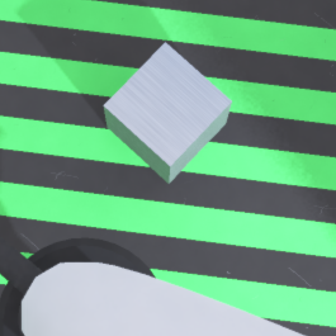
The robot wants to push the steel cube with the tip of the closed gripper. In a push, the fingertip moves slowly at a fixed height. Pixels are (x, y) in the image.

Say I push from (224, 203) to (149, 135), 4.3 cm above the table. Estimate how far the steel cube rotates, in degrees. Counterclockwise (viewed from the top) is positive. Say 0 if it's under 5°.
-24
